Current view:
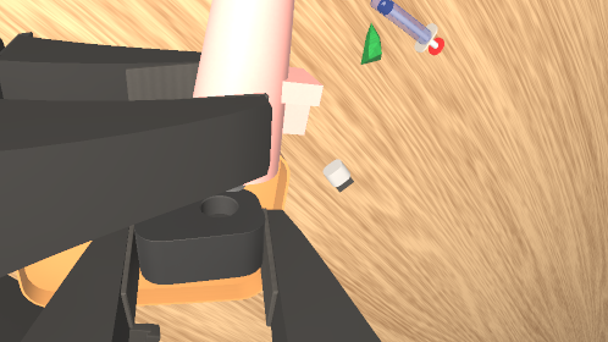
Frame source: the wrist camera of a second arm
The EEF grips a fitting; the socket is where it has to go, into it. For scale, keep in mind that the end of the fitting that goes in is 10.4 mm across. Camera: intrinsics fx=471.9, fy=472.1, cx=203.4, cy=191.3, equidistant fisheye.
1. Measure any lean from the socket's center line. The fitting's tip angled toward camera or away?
toward
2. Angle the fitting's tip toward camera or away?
away
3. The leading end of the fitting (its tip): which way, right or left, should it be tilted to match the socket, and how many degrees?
Right, 8°
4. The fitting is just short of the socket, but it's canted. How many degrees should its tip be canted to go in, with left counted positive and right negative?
-8°
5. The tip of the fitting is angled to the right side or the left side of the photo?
It is angled to the left side.
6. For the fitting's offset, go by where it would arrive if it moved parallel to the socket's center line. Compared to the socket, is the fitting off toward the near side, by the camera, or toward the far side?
Toward the near side, 6 mm.
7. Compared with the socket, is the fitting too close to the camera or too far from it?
Too close
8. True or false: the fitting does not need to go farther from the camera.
False
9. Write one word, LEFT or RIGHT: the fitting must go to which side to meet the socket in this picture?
LEFT
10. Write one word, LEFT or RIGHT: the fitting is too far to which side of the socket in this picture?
RIGHT
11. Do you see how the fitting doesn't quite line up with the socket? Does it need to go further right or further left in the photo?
It needs to go further left.
